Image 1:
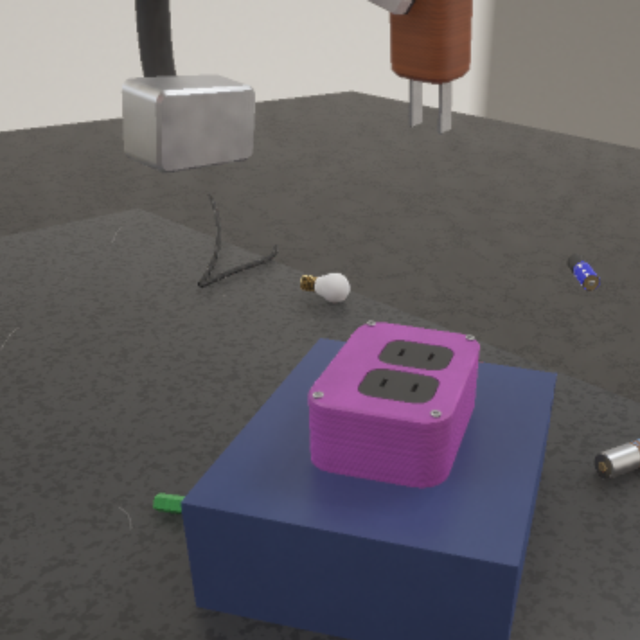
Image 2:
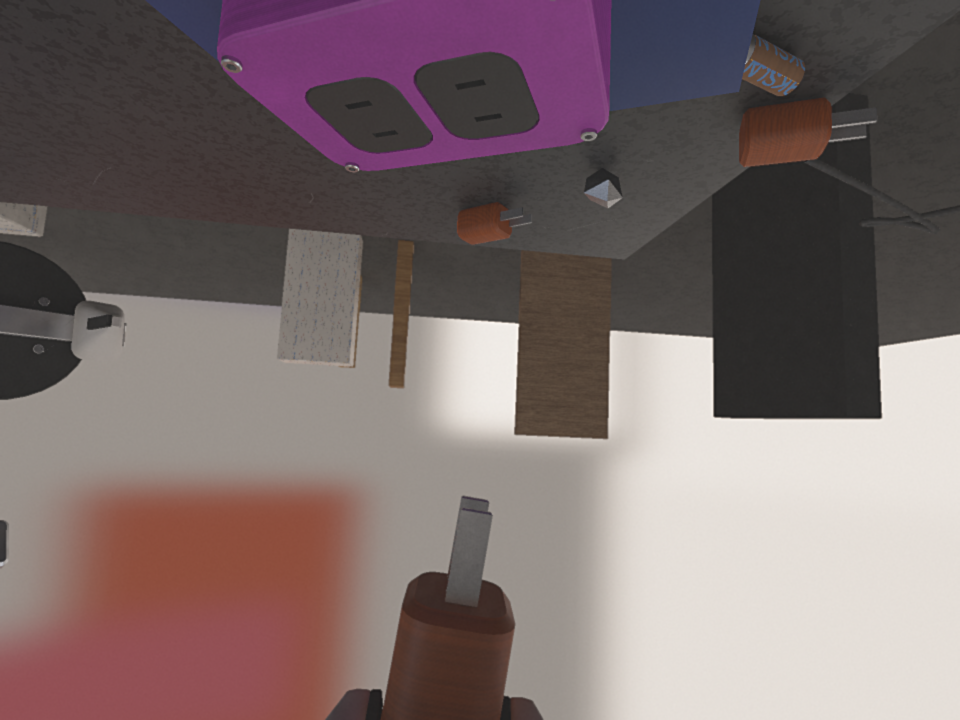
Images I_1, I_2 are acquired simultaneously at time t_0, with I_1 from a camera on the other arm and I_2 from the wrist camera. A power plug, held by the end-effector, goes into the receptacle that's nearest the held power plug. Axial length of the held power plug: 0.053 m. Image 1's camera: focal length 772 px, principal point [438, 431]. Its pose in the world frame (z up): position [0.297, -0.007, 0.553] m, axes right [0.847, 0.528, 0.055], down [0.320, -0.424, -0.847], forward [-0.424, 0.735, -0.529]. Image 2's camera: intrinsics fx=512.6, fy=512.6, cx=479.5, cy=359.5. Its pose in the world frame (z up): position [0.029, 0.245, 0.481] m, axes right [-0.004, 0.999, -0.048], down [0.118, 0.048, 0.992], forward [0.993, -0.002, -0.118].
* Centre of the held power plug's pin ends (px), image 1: [430, 128]
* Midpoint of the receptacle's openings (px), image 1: [416, 354]
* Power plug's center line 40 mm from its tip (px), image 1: [431, 5]
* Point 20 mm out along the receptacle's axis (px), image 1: [418, 310]
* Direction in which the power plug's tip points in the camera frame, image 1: [-0.01, 0.78, 0.63]
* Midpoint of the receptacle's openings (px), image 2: [479, 101]
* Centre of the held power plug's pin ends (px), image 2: [476, 503]
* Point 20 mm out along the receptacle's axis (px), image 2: [475, 184]
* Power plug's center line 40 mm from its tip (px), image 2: [441, 702]
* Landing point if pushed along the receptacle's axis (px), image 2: [495, 100]
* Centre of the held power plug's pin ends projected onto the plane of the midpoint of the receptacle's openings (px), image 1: [419, 351]
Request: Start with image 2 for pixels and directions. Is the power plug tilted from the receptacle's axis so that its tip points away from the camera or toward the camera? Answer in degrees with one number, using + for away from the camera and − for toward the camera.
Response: -2
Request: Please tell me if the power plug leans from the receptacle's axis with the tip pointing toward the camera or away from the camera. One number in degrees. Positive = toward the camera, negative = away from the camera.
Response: +2
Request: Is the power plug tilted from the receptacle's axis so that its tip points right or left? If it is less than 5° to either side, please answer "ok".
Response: Right
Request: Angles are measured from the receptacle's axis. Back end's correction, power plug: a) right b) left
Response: a
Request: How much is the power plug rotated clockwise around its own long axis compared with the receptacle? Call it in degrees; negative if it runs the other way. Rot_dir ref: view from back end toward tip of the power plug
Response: +21
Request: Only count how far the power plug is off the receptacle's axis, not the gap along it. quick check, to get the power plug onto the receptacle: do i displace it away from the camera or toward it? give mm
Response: away from the camera, 0.8 mm
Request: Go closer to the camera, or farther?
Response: Farther.
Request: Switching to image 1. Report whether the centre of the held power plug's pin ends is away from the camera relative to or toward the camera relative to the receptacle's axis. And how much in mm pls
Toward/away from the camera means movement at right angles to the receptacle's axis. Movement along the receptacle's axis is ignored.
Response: Away, 3.5 mm
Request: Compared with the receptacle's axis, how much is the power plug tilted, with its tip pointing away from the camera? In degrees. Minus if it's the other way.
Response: +7
